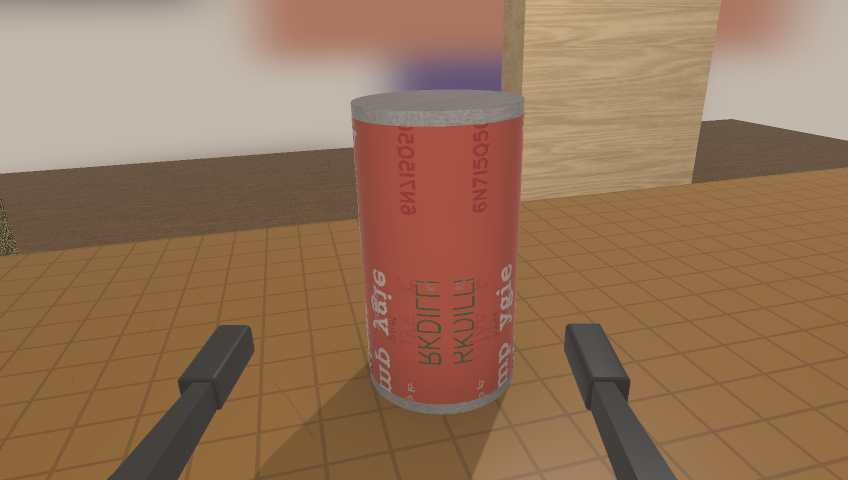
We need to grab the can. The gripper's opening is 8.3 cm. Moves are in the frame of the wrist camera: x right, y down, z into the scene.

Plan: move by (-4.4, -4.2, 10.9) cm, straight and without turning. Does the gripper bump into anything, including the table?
Yes.

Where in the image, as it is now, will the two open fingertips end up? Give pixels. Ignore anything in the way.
(235, 207) and (409, 205)
